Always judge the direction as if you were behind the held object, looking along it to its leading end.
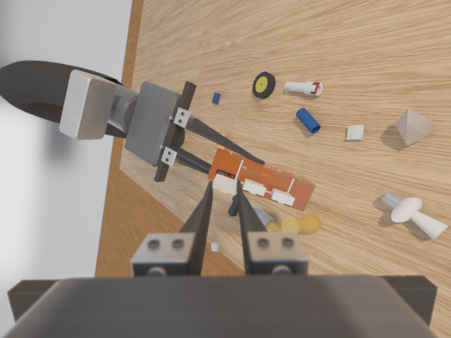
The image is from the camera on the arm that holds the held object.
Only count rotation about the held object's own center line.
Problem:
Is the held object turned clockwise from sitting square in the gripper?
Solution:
Yes

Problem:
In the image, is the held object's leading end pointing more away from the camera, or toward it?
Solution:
Away
